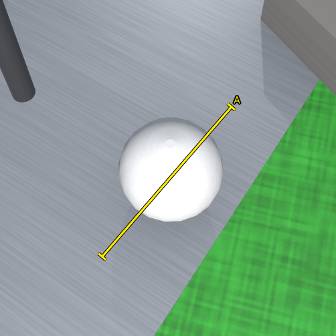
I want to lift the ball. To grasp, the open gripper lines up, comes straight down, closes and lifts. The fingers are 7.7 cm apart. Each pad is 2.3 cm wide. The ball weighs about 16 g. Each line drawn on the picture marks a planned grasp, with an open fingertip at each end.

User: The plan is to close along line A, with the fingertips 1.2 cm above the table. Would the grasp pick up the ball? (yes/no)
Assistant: yes
